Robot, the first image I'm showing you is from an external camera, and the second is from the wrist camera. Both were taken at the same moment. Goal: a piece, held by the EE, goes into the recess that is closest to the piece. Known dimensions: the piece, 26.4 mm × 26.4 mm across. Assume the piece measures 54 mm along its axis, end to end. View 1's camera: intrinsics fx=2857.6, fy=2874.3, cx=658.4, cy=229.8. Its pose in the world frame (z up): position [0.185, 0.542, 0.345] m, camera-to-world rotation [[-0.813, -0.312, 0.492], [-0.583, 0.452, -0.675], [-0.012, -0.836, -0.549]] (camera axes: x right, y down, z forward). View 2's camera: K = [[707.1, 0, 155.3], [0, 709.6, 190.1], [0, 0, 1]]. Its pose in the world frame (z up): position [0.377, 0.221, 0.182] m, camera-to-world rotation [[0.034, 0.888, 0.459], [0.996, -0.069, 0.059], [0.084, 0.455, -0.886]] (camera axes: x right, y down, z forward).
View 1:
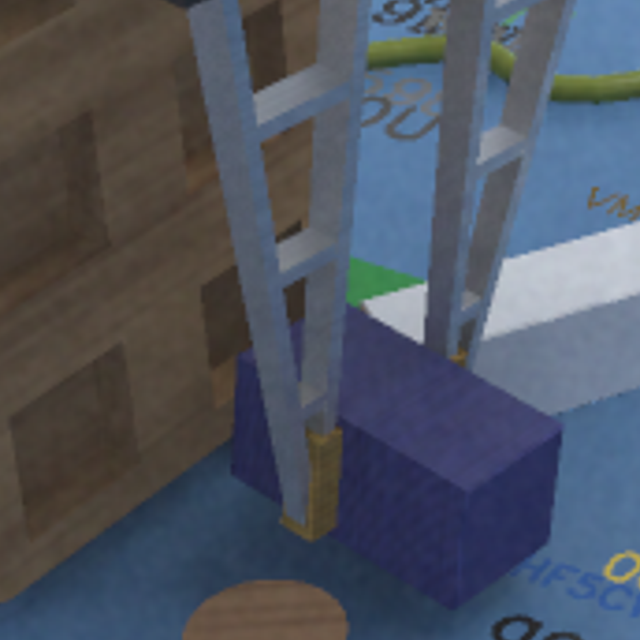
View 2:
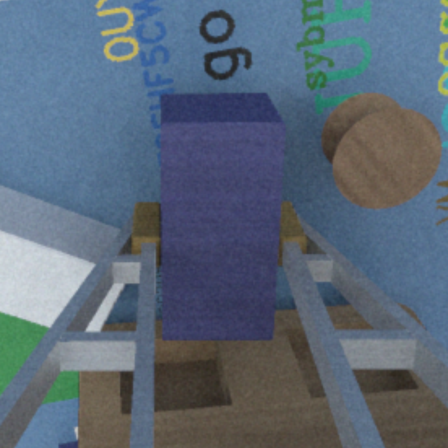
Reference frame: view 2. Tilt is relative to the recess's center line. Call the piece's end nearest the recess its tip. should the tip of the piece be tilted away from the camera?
yes
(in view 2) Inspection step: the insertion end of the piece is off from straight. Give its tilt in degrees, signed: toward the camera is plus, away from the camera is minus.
6°
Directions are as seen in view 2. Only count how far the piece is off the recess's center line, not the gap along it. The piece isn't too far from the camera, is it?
Yes, it is.
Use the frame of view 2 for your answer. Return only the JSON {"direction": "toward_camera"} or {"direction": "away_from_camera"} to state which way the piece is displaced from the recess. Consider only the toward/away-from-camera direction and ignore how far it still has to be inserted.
{"direction": "away_from_camera"}
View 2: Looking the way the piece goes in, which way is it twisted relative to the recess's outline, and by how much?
Clockwise, 5°
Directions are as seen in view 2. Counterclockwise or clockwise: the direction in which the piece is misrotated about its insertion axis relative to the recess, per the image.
clockwise
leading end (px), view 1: (282, 384)
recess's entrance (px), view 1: (258, 314)
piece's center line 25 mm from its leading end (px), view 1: (385, 445)
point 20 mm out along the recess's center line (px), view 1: (339, 350)
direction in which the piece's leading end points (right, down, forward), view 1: [-0.79, -0.40, 0.46]
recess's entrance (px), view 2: (171, 371)
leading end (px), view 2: (213, 312)
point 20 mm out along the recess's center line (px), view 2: (169, 309)
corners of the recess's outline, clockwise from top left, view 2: (117, 342), (215, 334), (233, 405), (121, 414)
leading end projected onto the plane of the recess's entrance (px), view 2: (213, 361)
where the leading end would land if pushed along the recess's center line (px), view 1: (217, 354)
